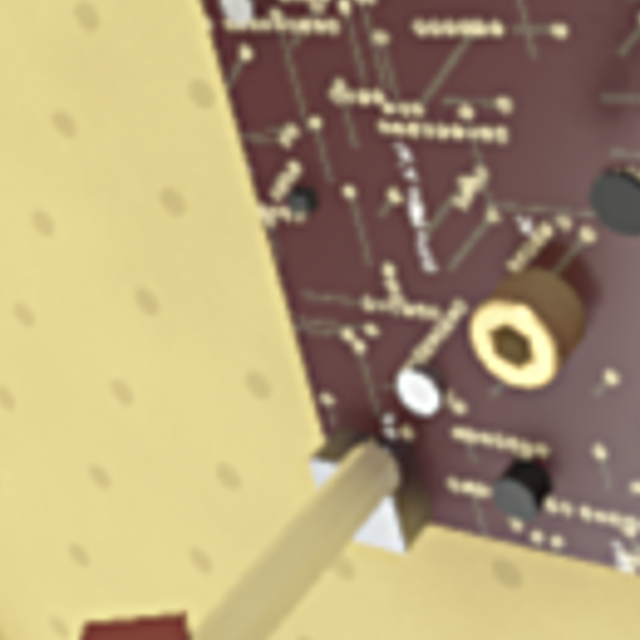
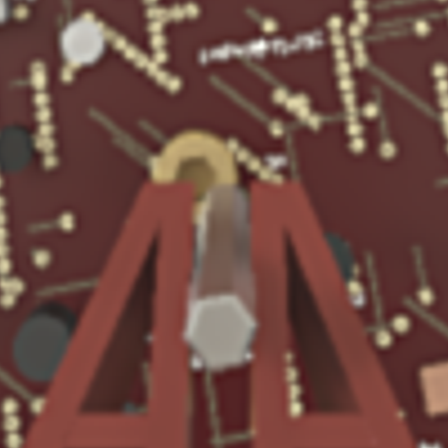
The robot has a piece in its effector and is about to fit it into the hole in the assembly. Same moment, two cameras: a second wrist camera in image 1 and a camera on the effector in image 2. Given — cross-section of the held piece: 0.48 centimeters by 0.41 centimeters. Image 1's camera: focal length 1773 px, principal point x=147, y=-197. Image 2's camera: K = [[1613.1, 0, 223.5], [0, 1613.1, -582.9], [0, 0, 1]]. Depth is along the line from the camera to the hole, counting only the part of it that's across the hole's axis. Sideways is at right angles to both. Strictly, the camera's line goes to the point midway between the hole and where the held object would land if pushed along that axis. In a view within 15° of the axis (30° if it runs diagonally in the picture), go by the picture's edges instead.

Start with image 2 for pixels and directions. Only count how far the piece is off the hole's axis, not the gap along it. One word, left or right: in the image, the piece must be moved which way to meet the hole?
left
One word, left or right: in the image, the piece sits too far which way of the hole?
right
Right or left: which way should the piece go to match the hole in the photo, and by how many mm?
Left, 4 mm
